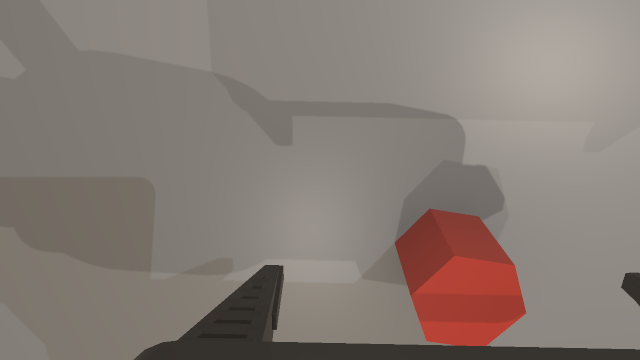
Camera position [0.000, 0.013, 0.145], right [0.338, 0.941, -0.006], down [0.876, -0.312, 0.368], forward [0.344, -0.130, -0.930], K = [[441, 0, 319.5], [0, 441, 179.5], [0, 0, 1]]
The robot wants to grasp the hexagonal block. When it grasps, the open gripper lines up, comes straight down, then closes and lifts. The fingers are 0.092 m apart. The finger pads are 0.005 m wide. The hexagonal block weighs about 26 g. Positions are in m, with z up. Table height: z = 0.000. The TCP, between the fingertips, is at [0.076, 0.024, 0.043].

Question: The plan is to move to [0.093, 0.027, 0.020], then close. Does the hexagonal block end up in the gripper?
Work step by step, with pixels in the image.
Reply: Open fingertips: [317, 273] and [595, 279]
Their height above the table: 0.020 m
Way in: clear.
The fingers overlap it by 0.012 m from their tips.
Width at the pads: 0.034 m
Once gripped, the pads press on it about 10° from head-on.
Weight: about 26 g
Center of mass: [454, 274], 0.003 m horizontally from the middle of where it's gripped
The pads can hold that.
Answer: Yes
